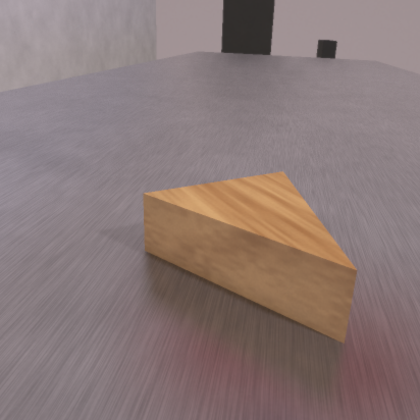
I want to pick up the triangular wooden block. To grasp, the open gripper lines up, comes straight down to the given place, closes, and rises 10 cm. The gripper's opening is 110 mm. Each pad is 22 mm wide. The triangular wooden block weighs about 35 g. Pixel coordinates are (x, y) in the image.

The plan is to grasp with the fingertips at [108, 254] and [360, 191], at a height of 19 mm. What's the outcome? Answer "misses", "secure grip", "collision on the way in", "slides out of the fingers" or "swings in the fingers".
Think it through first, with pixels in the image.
Way in: clear.
The fingers overlap it by 5 mm from their tips.
Width at the pads: 51 mm
Once gripped, the pads press on it about 25° from head-on.
Weight: about 35 g
Center of mass: [251, 233], 2 mm horizontally from the middle of where it's gripped
The pads can hold that.
Answer: secure grip
